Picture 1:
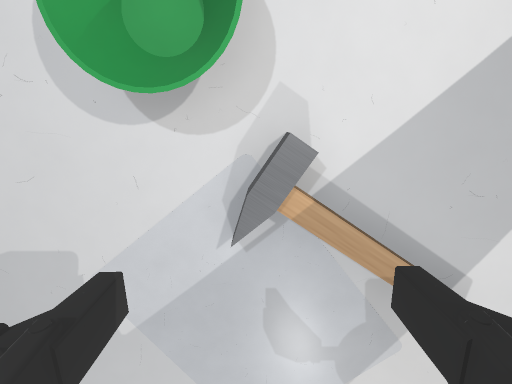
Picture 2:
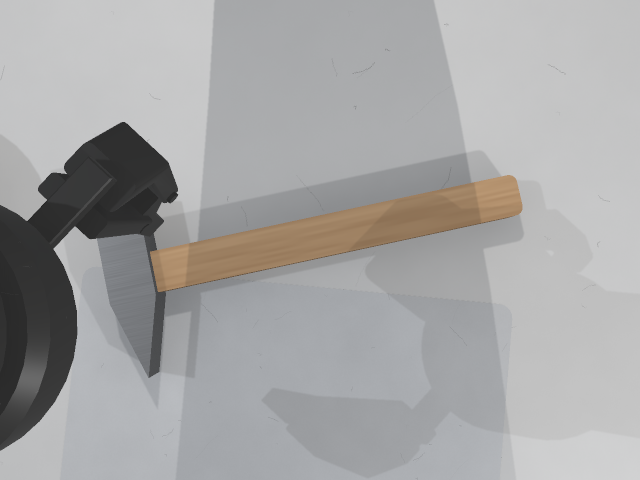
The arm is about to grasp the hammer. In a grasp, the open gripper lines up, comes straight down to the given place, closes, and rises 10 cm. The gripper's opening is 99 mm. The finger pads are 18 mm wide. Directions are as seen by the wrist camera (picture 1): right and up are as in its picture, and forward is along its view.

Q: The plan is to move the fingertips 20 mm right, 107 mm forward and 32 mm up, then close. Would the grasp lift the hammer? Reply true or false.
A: false

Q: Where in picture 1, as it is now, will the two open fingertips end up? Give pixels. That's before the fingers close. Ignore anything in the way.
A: [219, 199] and [347, 196]
